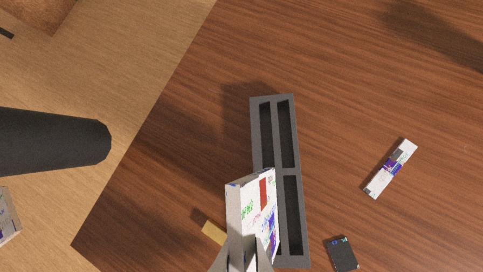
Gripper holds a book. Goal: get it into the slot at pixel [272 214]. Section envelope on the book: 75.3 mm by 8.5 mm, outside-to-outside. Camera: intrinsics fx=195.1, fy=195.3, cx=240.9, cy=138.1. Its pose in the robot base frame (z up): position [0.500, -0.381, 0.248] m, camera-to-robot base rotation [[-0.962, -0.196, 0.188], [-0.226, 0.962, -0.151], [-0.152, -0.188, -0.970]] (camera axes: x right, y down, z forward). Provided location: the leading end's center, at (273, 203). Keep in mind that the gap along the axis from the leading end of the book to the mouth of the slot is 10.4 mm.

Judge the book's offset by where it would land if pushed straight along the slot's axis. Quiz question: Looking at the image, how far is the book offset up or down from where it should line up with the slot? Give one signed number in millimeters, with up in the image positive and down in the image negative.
+12 mm
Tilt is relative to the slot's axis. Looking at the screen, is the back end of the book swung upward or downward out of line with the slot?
downward
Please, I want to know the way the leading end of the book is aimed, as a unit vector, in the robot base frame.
[-0.14, -0.16, -0.98]
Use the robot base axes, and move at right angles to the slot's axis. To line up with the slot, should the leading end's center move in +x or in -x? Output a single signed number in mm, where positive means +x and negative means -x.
-1
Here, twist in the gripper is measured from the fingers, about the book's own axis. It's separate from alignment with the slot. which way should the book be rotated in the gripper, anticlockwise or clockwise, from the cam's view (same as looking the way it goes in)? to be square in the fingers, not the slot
clockwise
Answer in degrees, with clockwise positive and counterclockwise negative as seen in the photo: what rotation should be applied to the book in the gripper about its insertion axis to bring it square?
+3°
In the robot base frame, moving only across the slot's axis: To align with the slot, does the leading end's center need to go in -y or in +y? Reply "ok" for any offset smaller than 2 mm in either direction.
+y
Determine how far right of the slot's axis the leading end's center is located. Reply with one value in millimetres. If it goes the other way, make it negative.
1
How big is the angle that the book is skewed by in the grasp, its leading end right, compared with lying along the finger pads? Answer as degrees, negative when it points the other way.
17
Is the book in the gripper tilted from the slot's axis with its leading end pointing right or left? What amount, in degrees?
10° right
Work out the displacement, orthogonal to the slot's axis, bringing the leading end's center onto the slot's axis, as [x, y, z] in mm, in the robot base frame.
[-1.4, 12.1, 0.0]
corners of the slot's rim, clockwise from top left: (263, 176), (275, 175), (281, 255), (268, 255)
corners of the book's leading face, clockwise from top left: (266, 167), (274, 167), (279, 241), (271, 241)
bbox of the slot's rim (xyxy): [263, 175, 281, 255]
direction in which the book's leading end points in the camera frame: [0.32, 0.06, 0.95]
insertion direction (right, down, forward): [0.15, 0.19, 0.97]
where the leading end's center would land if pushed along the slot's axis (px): (272, 202)
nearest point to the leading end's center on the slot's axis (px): (272, 216)
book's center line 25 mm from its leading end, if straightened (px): (273, 207)
